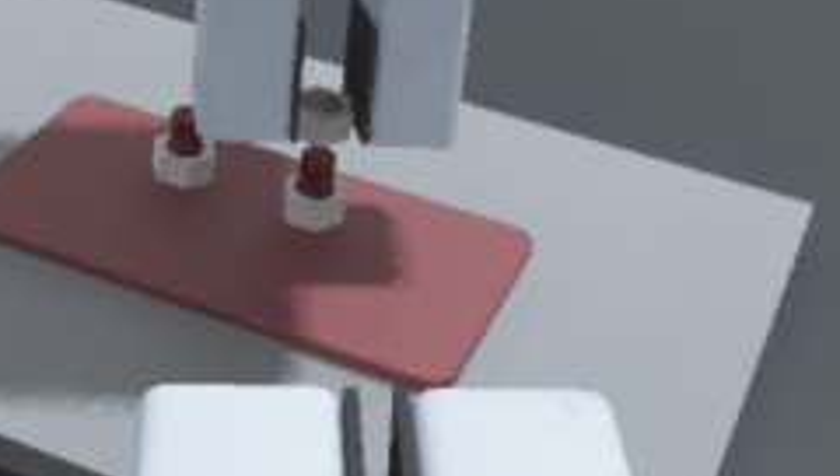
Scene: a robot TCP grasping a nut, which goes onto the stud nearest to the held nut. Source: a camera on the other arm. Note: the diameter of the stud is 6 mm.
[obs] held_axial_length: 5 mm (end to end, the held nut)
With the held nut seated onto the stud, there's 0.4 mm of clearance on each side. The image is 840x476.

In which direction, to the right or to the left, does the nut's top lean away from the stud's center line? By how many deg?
2 degrees right

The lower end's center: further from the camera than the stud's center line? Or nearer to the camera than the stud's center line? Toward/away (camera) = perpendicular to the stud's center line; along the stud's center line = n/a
nearer

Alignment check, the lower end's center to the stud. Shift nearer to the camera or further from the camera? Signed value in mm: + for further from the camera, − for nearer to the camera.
2.9
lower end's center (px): [316, 130]
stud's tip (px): [319, 154]
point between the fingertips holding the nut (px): [319, 120]
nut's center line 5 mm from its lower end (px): [321, 103]
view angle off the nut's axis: 60 degrees
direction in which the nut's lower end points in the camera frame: [-0.11, 0.84, 0.52]
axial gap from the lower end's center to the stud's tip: 6.1 mm
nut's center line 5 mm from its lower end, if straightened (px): [320, 103]
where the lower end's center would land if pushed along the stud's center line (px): [312, 162]
